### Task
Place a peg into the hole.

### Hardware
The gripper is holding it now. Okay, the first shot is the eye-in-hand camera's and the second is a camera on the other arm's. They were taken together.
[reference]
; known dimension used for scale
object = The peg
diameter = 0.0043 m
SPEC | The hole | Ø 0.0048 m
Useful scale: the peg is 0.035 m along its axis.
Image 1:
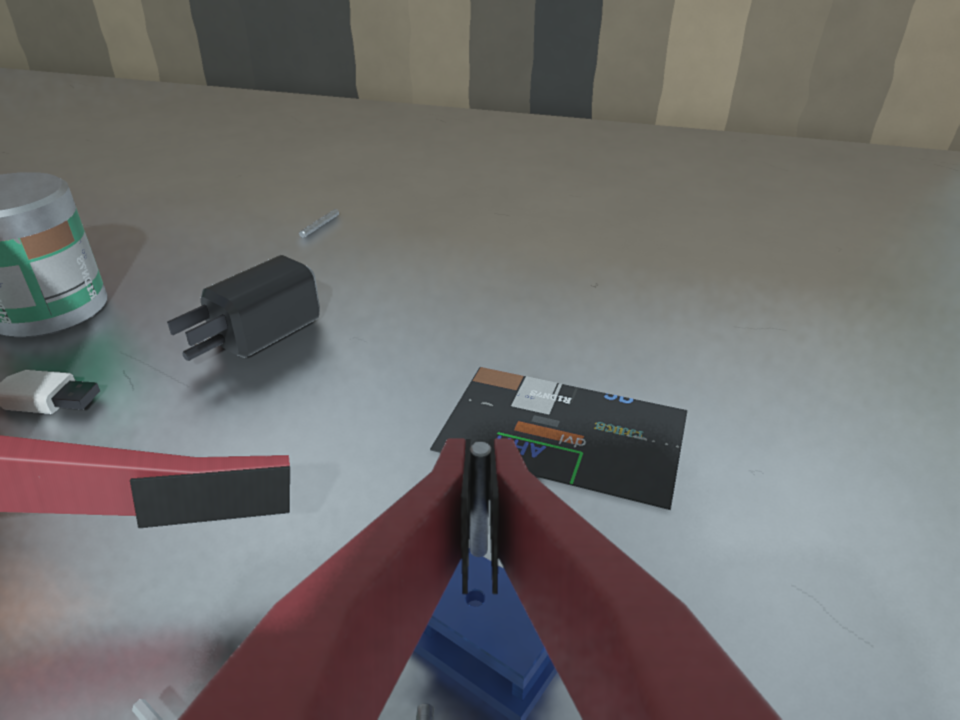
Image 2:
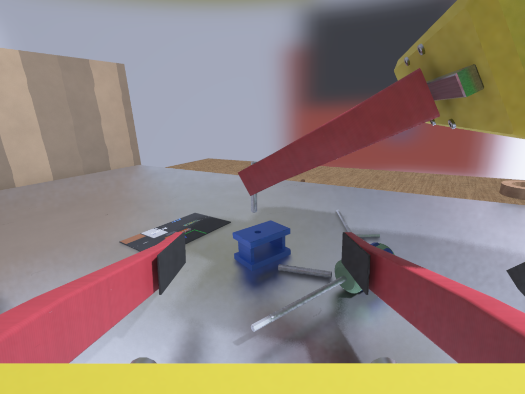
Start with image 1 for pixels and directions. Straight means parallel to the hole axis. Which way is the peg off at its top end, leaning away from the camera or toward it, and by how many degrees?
Toward the camera, 3.0°

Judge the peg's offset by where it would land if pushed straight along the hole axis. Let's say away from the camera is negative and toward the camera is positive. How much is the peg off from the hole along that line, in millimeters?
-3 mm

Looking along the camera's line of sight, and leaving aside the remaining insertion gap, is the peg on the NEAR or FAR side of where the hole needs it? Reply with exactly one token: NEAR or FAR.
FAR

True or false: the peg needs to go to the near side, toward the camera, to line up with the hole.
True

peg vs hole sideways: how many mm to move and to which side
1 mm, left

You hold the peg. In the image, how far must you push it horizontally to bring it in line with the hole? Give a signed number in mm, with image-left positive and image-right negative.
+1 mm

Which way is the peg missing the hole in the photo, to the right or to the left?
It's missing it to the right.
